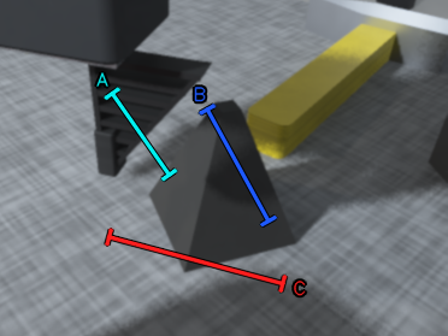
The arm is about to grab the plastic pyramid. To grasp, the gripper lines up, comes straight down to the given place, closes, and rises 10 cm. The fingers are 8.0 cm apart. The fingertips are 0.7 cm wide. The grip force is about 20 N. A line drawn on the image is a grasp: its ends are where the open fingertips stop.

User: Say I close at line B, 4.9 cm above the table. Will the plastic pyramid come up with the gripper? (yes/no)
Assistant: yes
